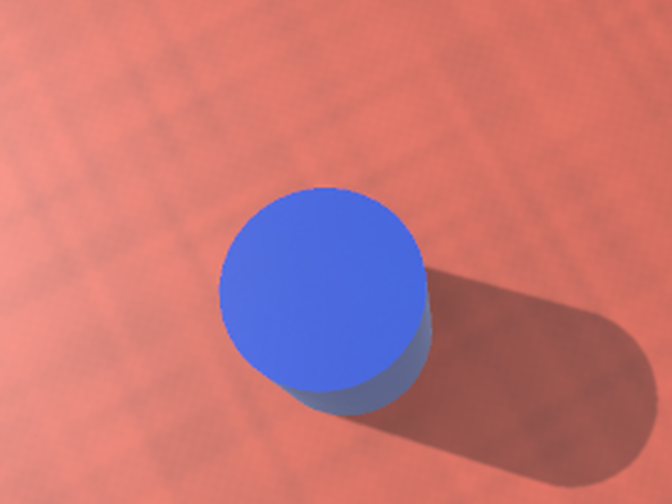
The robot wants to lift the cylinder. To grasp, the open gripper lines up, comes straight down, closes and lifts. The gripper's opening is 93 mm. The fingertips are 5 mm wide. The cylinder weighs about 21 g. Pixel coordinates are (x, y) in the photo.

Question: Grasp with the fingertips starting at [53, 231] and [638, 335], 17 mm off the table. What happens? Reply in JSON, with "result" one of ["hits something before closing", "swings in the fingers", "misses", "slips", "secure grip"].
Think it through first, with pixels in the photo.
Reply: Way in: clear.
The fingers overlap it by 20 mm from their tips.
Width at the pads: 27 mm
Once gripped, the pads press on it about 5° from head-on.
Weight: about 21 g
Center of mass: [336, 311], 5 mm horizontally from the middle of where it's gripped
The pads can hold that.
Answer: {"result": "secure grip"}
